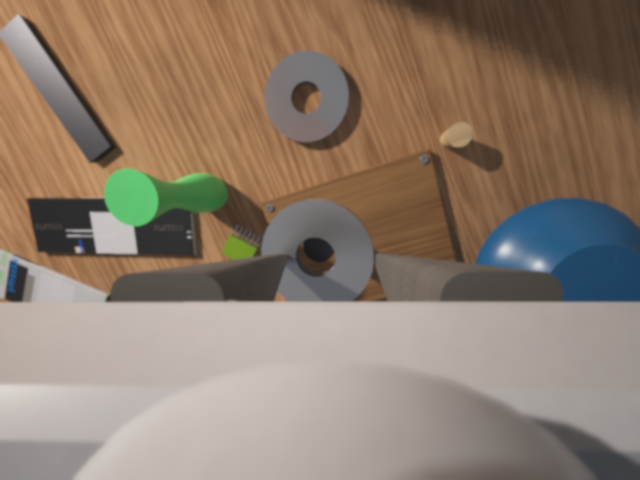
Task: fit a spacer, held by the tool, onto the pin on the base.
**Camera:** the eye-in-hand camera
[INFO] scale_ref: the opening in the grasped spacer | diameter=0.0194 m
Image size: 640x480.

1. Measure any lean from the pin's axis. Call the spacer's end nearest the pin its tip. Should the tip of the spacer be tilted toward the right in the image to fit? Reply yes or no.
no
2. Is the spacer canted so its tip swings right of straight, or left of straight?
Right
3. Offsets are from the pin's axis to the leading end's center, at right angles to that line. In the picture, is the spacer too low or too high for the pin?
It's too low in the picture.
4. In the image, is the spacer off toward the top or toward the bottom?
Bottom
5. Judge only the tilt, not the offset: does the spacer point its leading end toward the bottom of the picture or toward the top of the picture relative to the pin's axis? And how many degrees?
1° up
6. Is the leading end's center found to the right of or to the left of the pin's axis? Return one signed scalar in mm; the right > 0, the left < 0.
1
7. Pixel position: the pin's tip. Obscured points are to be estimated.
(319, 246)
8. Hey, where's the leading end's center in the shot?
(318, 254)
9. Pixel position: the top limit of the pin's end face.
(319, 230)
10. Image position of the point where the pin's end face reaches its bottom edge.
(319, 262)
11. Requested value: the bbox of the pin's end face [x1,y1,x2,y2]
[302, 230, 335, 262]
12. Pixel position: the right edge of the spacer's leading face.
(373, 256)
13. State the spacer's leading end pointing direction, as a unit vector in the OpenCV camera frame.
[0.20, -0.20, 0.96]
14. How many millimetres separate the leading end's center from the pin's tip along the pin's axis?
Hard to tell when looking along the axis: about 1 to 17 mm. A look from the side would settle it.
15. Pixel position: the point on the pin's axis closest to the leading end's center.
(316, 251)
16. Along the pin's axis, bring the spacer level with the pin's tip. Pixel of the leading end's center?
(320, 248)
